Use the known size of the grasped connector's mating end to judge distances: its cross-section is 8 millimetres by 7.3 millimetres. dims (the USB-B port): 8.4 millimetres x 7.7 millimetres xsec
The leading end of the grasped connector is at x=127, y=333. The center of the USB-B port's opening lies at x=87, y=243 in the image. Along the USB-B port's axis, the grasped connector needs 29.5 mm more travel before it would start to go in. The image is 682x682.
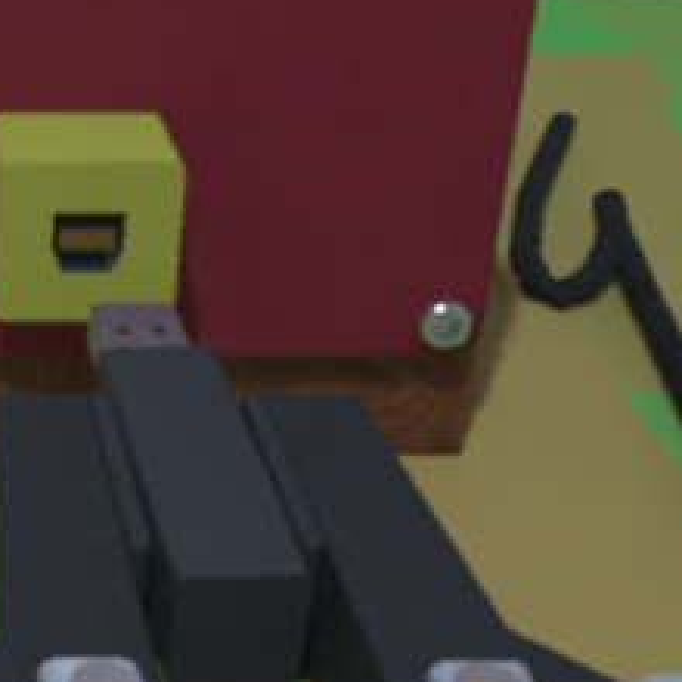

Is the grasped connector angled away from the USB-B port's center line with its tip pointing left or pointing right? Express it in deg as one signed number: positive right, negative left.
-1

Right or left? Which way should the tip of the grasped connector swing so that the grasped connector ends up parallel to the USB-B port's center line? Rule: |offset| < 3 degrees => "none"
none
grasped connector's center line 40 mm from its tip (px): x=219, y=584
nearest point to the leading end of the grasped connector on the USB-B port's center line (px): x=125, y=366

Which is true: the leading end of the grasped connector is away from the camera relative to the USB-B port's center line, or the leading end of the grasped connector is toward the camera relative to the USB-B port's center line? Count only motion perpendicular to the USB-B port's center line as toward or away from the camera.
toward

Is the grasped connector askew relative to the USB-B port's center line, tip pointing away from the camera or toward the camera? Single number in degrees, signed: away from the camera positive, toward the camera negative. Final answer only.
-3

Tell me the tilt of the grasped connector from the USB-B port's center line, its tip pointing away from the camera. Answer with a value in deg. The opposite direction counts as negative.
-3

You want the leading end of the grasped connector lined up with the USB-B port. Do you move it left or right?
left

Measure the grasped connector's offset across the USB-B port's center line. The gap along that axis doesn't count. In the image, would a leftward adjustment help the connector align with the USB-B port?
Yes
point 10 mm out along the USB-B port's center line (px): x=99, y=281
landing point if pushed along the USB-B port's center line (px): x=89, y=213
